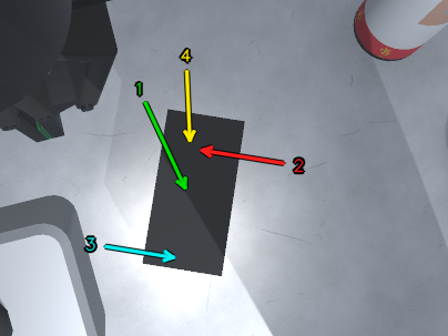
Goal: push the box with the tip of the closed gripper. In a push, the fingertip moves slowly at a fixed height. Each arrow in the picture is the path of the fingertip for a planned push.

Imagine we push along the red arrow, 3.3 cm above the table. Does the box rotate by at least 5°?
Yes.
